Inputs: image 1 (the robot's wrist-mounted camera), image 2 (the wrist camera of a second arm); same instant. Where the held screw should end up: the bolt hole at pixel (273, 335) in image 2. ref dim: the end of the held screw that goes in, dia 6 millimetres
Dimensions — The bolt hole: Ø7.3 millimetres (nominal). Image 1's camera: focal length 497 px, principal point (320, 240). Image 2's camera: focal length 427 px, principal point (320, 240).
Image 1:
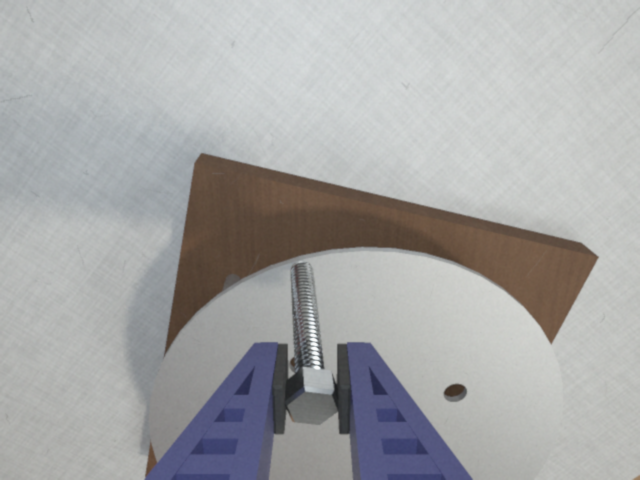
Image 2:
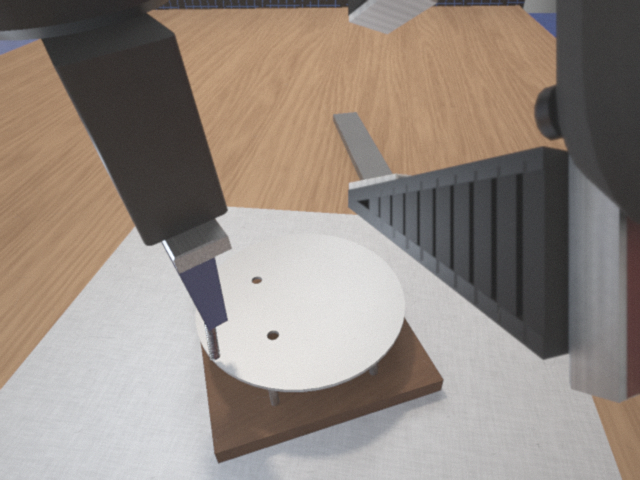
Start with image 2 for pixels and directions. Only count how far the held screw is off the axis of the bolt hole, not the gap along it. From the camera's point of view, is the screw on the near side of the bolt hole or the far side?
The near side.
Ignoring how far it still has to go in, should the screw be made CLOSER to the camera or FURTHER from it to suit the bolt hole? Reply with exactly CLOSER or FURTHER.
FURTHER
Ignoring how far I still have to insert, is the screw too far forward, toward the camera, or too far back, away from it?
It's too far forward.
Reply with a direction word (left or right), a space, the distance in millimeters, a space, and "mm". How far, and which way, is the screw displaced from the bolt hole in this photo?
left 33.4 mm
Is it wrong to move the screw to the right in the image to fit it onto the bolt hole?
No
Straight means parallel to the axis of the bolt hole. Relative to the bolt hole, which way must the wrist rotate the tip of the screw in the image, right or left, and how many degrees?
Right, 5.3 degrees
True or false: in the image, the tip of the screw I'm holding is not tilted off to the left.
False
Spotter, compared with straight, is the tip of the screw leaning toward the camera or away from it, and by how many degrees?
Toward the camera, 3.8°
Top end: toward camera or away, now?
away
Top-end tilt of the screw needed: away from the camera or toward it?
The top end needs tilting 3.8° toward the camera.
